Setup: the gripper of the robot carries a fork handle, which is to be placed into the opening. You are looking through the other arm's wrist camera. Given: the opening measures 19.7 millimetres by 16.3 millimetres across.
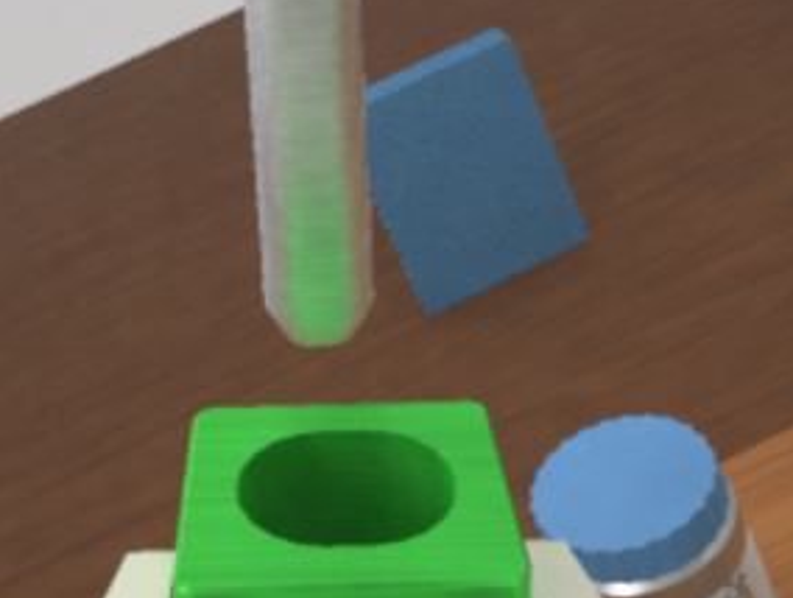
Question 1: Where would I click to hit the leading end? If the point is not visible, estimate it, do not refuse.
(321, 333)
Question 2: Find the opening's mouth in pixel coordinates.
(346, 484)
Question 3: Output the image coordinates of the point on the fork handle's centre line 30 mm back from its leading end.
(306, 70)
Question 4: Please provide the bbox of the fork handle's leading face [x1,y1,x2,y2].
[289, 321, 353, 345]
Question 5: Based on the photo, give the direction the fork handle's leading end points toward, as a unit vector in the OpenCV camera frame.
[0.06, 0.97, 0.24]
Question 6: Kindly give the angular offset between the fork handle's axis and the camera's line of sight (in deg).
62°
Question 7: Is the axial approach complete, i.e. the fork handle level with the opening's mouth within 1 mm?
yes
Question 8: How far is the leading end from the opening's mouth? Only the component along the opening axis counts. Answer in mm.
0.6 mm
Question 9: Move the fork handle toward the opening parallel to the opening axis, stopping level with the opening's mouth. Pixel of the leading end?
(321, 338)
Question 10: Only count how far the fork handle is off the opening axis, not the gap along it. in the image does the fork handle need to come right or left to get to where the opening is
right
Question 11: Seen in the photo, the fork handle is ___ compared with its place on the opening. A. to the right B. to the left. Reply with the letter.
B
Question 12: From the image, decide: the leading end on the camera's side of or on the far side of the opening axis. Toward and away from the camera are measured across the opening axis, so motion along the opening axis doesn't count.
far side
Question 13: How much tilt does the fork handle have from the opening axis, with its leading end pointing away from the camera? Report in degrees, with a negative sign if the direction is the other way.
-1
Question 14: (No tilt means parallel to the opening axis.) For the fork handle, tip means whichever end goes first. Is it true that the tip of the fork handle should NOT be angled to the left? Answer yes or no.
no
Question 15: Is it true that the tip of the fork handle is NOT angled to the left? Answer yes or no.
yes
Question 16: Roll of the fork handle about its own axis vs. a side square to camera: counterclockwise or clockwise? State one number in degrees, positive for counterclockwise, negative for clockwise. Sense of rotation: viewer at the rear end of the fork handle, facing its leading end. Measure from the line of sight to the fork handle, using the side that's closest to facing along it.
+1
